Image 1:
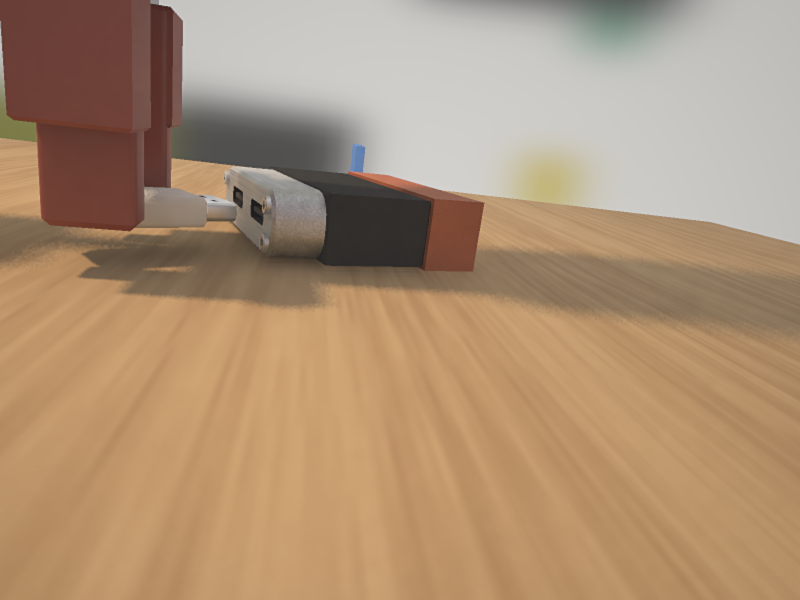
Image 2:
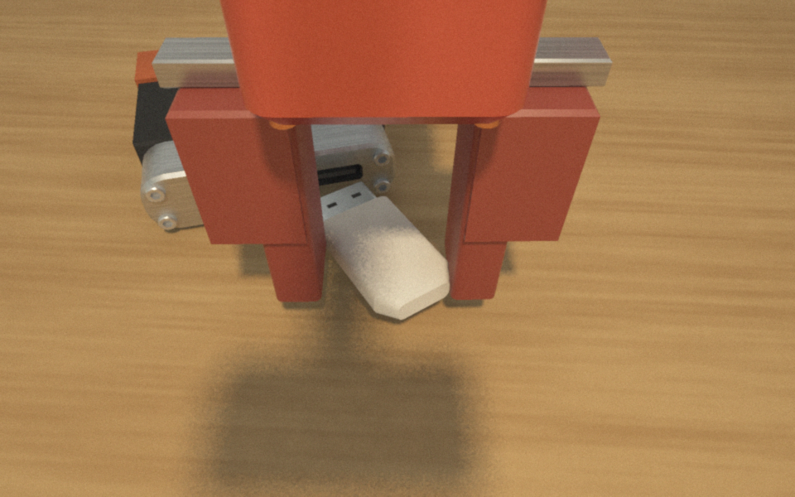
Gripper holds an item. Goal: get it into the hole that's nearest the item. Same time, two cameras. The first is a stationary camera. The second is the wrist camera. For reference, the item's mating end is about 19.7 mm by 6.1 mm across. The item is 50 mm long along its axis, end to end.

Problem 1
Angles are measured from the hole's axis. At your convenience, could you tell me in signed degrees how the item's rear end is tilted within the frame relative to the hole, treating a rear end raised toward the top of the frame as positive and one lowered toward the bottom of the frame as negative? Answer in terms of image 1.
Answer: -2.2°
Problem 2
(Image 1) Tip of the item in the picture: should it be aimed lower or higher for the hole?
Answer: lower
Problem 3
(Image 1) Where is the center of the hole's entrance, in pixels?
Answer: (256, 211)
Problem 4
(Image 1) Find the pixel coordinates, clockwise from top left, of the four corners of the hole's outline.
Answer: (251, 197), (264, 206), (262, 226), (250, 215)
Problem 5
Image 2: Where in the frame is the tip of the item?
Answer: (336, 197)
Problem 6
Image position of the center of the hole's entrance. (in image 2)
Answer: (333, 175)
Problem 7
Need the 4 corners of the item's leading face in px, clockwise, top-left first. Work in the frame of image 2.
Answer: (308, 201), (362, 179), (363, 194), (310, 216)
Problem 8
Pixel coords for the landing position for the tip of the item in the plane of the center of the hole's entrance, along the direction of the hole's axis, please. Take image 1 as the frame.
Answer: (256, 209)
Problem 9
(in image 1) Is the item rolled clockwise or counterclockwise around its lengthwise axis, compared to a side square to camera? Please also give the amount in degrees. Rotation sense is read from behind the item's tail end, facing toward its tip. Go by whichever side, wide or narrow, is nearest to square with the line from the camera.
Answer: Clockwise, 9.8°
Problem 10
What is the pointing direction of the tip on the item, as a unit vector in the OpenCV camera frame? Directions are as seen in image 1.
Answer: [0.71, -0.10, 0.69]
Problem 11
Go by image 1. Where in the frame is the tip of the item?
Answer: (222, 207)
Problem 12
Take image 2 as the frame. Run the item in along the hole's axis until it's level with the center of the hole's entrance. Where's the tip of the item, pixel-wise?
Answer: (330, 175)
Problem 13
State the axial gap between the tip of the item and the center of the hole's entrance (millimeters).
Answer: 12 mm
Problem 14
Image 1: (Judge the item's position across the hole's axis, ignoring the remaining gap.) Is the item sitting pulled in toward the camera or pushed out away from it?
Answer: Pushed out away from the camera, 1 mm.
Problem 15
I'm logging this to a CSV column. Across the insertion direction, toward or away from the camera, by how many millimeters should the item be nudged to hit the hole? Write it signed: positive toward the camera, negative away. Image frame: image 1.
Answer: 1
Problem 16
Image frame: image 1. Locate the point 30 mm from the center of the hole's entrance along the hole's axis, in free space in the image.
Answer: (165, 206)
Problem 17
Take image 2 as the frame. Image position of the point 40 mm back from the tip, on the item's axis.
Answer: (405, 278)
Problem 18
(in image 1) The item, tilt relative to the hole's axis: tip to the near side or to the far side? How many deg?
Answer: Far side, 17.9°
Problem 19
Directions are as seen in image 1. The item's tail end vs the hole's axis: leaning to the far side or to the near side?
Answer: Near side
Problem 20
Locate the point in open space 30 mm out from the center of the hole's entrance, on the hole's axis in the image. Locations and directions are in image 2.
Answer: (351, 238)
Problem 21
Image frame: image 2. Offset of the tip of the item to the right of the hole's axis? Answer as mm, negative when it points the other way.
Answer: -1
